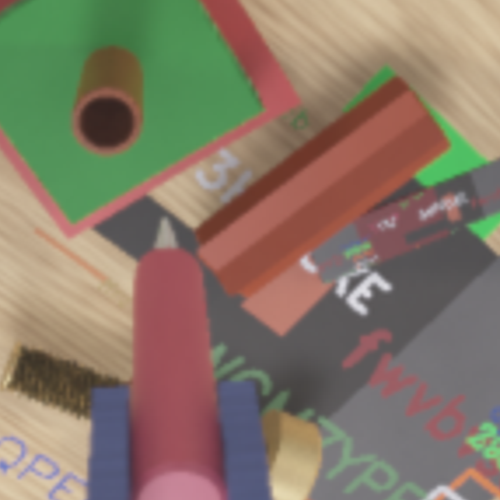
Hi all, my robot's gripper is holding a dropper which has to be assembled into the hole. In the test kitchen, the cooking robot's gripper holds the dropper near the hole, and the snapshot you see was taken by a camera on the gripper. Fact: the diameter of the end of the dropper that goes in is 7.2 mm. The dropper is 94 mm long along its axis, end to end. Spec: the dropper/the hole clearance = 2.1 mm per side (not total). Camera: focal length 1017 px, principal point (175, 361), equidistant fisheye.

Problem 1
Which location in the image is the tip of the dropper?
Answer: (165, 221)
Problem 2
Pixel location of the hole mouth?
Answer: (106, 122)
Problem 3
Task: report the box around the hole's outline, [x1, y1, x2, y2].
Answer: [78, 95, 134, 148]
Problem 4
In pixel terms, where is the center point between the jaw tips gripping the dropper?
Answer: (175, 424)
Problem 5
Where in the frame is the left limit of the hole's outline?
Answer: (78, 122)
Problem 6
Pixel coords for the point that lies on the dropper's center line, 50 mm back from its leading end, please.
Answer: (171, 338)
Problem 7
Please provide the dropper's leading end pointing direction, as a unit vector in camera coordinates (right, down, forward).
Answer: [-0.03, -0.51, 0.86]
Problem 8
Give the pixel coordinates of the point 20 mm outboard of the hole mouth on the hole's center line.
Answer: (103, 154)
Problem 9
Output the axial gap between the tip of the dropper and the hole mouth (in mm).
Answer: 1.3 mm
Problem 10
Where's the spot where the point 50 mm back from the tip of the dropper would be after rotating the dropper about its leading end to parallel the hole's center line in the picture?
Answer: (171, 338)
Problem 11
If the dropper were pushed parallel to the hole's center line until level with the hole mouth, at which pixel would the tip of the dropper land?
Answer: (165, 219)
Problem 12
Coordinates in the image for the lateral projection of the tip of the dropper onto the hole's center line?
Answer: (106, 124)
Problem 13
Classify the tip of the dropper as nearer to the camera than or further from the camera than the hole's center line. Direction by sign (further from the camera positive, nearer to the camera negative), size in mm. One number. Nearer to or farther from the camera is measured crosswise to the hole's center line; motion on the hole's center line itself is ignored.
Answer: +21.4
